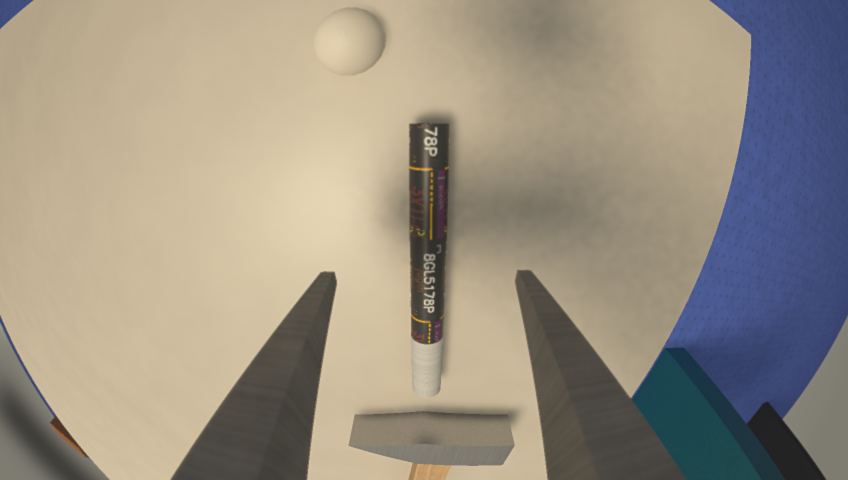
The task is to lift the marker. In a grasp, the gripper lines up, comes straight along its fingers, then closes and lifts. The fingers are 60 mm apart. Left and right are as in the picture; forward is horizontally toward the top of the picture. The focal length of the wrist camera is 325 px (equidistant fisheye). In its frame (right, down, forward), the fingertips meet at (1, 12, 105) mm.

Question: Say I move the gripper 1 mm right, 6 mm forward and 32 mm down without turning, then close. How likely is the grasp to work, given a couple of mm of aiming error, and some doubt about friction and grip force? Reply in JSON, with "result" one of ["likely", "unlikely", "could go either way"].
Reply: {"result": "could go either way"}

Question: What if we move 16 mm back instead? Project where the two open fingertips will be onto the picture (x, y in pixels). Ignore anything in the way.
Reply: (341, 316) and (510, 314)

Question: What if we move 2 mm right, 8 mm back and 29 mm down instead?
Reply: (358, 260) and (500, 259)
